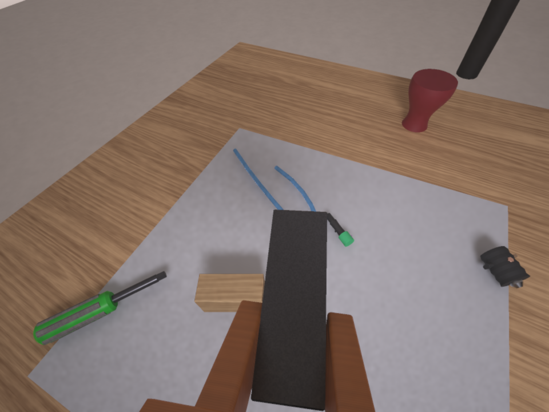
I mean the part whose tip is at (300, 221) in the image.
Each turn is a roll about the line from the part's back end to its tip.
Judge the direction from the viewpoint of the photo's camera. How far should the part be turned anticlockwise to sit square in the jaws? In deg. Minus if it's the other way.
-2.5
